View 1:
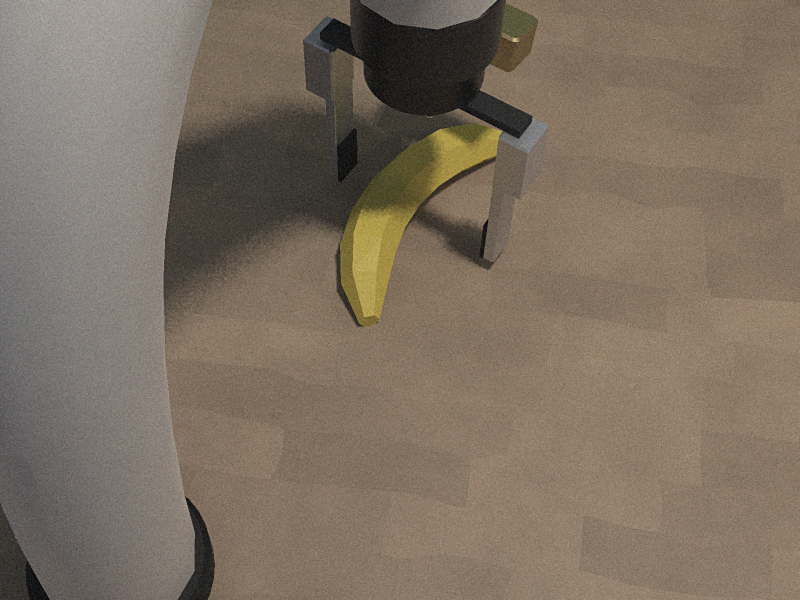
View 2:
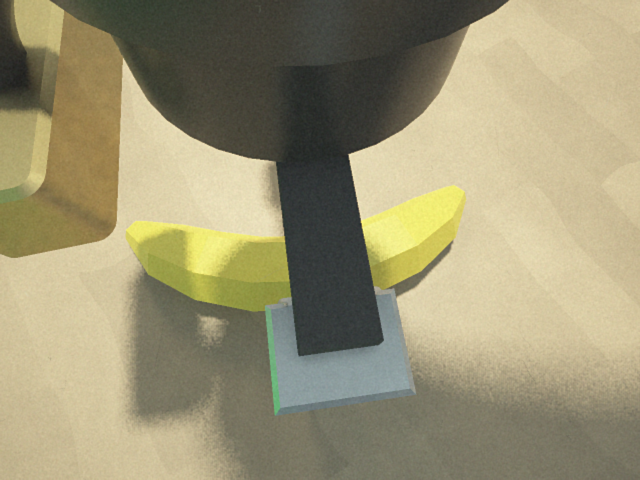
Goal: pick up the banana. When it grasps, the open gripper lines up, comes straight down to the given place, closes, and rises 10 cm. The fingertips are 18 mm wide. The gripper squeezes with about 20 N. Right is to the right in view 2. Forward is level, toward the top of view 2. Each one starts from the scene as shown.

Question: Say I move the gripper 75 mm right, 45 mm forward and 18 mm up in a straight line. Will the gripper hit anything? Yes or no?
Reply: No

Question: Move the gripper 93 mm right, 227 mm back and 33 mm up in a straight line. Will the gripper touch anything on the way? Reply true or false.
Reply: true

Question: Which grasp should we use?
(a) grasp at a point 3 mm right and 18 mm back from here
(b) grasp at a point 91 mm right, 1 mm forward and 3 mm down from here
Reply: (a)

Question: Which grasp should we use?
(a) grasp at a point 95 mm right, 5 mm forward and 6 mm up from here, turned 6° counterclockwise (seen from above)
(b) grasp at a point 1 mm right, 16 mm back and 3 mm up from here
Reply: (b)

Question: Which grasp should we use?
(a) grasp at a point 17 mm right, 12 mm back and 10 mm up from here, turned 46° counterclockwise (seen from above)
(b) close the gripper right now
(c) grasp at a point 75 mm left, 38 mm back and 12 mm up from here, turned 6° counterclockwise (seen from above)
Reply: (b)

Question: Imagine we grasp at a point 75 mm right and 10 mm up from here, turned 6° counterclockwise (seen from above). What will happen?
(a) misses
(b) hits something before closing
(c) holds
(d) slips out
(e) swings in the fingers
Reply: d

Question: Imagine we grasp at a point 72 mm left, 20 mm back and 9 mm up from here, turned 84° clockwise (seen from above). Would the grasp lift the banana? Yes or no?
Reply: No
